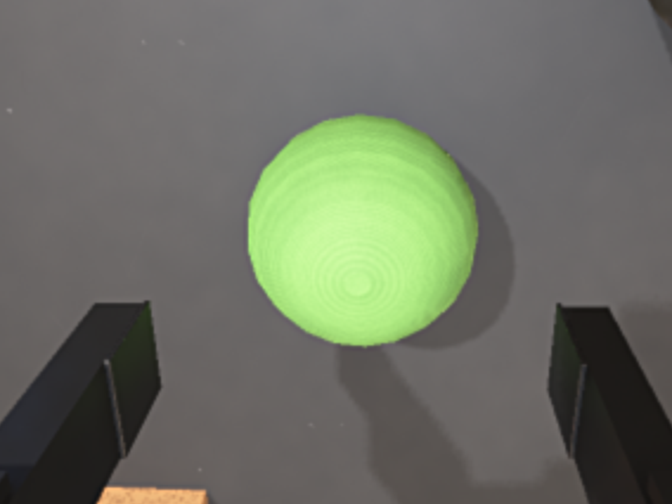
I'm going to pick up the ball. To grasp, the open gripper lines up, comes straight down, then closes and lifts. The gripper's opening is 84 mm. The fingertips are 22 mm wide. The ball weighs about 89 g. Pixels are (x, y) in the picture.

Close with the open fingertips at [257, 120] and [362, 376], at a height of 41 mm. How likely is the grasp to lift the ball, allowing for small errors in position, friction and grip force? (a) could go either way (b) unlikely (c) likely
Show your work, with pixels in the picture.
Way in: clear.
The fingers overlap it by 25 mm from their tips.
Width at the pads: 61 mm
Once gripped, the pads press on it about 15° from head-on.
Weight: about 89 g
Center of mass: [363, 229], 15 mm horizontally from the middle of where it's gripped
The pads can hold that.
Answer: c
